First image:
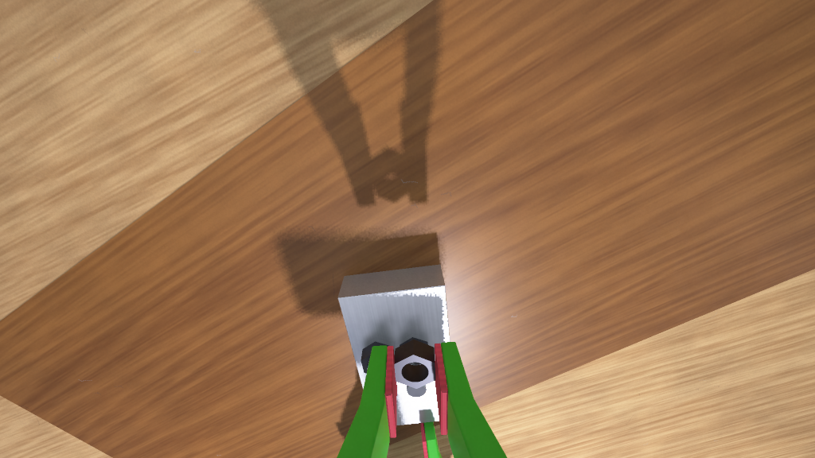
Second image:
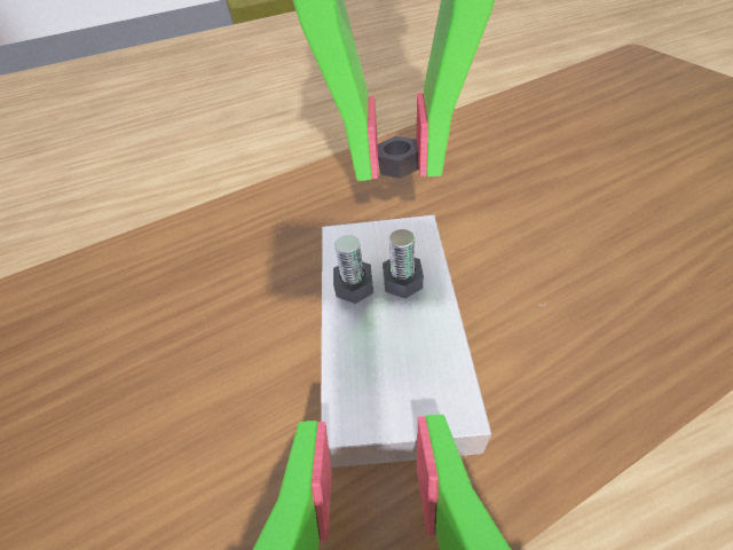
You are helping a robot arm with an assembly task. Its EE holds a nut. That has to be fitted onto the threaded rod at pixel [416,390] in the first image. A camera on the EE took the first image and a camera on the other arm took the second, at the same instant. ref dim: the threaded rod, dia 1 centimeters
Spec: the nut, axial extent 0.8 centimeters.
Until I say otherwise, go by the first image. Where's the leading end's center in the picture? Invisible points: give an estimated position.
[415, 355]
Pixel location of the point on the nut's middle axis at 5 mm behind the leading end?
[415, 365]
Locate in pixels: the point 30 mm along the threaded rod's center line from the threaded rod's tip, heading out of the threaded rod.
[420, 456]
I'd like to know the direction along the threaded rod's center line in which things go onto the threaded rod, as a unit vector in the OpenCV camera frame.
[-0.03, -0.43, 0.90]
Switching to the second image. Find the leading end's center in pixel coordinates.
[398, 166]
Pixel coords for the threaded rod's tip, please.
[401, 237]
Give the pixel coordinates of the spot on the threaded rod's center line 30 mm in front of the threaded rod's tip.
[400, 170]
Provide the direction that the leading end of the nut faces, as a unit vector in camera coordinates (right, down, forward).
[0.13, 0.66, 0.74]
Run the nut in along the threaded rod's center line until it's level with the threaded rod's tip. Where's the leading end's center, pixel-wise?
[399, 183]
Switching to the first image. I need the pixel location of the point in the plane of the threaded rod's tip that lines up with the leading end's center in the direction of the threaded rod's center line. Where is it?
[414, 340]
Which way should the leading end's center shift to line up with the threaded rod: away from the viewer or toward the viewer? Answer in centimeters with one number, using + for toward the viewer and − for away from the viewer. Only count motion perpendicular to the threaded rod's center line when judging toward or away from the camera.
-3.29
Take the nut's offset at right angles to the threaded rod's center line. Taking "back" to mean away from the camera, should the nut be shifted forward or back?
back
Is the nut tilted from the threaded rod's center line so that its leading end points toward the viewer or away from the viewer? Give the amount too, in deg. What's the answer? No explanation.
Away, 1 degree
